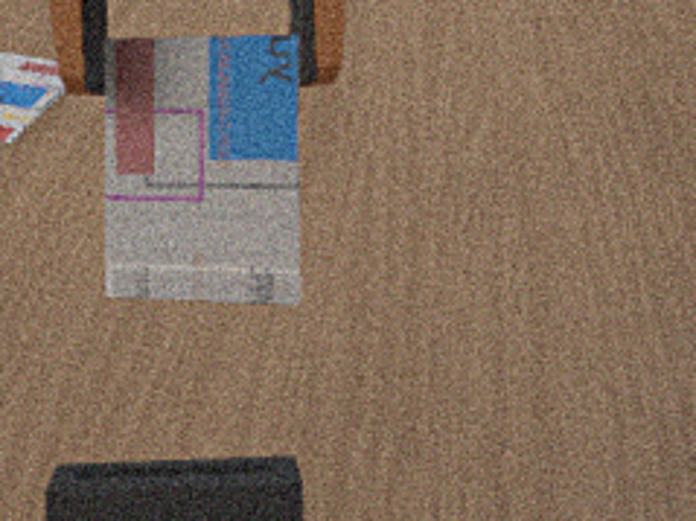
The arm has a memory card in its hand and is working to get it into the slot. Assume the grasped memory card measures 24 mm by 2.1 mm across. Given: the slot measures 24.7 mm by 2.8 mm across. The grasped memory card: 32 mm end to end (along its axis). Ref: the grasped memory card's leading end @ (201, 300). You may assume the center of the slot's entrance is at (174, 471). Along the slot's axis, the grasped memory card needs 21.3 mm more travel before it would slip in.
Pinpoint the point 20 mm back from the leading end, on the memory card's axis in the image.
(200, 135)

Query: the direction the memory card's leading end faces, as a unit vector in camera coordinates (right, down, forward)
[0.00, 1.00, 0.01]

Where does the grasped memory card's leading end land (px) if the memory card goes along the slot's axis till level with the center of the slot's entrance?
(208, 474)

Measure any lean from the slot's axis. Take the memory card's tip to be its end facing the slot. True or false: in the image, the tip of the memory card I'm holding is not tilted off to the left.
False

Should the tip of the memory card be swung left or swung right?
It should be swung right.

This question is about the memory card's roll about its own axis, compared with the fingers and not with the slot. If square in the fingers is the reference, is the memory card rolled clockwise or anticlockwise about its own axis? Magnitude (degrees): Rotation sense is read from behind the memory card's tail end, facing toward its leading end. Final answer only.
13° clockwise

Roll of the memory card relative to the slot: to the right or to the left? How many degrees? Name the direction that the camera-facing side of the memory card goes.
13° left

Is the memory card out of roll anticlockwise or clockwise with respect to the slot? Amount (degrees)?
13° clockwise

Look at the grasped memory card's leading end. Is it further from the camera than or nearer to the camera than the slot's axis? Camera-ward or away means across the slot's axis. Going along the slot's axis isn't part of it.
nearer

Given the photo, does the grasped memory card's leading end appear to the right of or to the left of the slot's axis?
right

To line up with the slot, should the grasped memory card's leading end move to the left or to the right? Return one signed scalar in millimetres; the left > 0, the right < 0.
4.1

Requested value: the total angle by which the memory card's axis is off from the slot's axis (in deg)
2
